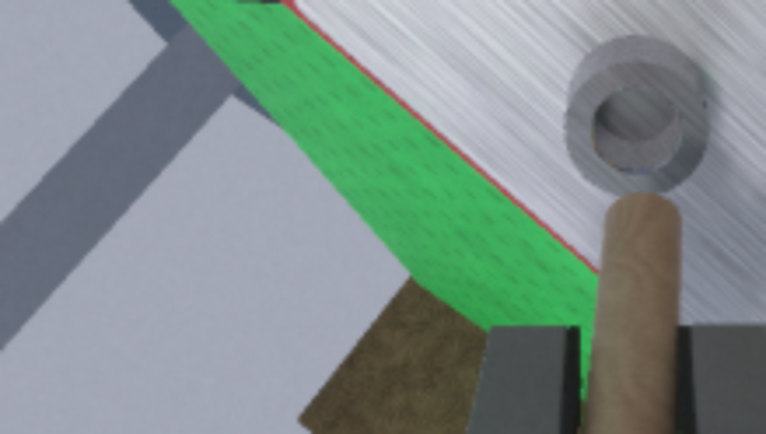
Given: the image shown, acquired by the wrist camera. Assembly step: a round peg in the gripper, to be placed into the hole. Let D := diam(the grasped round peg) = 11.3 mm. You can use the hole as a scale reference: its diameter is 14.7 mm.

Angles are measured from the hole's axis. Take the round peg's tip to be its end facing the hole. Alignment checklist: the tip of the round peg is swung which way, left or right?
right
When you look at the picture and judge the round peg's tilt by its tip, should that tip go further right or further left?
The tip should go further left.
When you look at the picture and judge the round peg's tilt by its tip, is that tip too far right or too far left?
The tip is too far right.
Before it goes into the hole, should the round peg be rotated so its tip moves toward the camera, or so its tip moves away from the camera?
It should be rotated so its tip moves away from the camera.
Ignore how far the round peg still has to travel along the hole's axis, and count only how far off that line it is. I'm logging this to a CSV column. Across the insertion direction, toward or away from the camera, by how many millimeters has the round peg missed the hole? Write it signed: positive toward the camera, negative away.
-1
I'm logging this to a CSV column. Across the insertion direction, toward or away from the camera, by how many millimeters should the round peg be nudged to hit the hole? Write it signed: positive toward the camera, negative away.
1
